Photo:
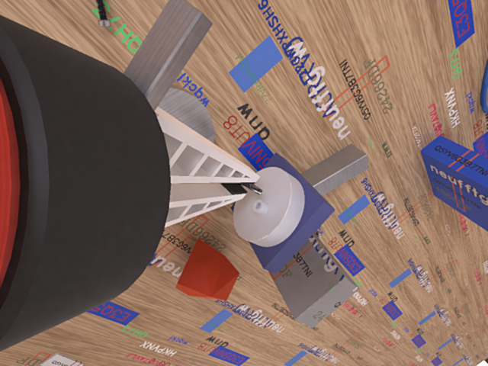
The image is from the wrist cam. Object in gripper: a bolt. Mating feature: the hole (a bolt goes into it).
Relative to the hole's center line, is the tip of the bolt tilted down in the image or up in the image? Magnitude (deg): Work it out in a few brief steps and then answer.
Tip at [260, 192]
10 mm back along its center line: [249, 185]
If it were straight, that would be at [249, 186]
The difference has a component of 0.3 px up in the image
At about 1.61 px/mm, that's 0.3 / 1.61 = 0.2 mm
Its tail end leans asin(0.2 / 10) = 1° that way, so its tip points down in the image
Answer: 1° down
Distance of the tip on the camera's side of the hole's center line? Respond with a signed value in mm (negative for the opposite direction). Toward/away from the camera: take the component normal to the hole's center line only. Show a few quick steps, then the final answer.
Tip at [260, 192], hole at [257, 205]
Gap along the axis ≈ 6.9 mm
Pushed straight in, it lands at [267, 196]
Its miss has a component of 4.5 px toward the camera
Scale that way ≈ 0.98 px/mm
Offset = 4.5 / 0.98 = 4.6 mm
Answer: 4.6
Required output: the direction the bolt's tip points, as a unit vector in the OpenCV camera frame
[0.72, 0.43, 0.55]
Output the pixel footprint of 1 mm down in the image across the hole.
1.5
